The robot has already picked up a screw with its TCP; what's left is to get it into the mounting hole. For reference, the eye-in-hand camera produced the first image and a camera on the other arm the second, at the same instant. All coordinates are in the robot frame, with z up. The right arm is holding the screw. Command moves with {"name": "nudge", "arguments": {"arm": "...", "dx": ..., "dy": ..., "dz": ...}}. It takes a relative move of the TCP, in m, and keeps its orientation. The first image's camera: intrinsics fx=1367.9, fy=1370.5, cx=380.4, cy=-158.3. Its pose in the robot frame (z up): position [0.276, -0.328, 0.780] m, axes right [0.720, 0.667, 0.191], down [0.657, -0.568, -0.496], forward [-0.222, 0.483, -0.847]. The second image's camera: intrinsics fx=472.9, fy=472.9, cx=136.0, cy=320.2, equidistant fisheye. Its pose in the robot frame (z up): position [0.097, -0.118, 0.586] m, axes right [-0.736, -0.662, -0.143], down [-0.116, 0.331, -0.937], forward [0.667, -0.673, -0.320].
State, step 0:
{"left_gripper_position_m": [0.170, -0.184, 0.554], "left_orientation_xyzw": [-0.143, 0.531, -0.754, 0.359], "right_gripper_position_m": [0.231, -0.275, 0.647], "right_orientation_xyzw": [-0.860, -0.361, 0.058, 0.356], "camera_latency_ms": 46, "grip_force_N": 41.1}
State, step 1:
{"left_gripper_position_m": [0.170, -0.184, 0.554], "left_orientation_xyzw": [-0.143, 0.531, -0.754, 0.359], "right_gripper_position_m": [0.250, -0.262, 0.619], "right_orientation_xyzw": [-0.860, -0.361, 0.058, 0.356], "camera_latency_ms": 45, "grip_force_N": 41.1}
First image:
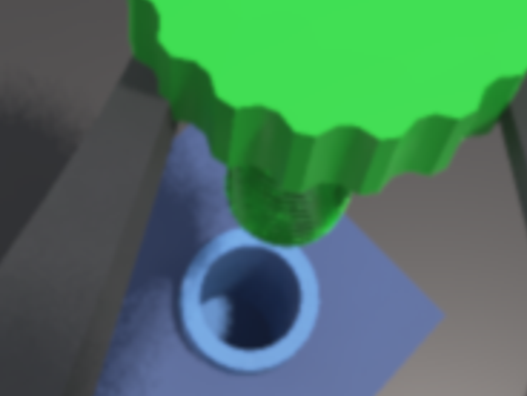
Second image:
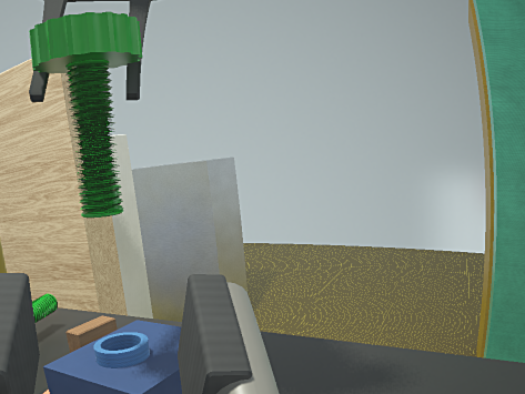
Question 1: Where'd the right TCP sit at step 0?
[0.231, -0.275, 0.647]
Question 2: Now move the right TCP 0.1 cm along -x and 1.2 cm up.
{"name": "nudge", "arguments": {"arm": "right", "dx": -0.001, "dy": 0.000, "dz": 0.012}}
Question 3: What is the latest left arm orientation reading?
[-0.143, 0.531, -0.754, 0.359]
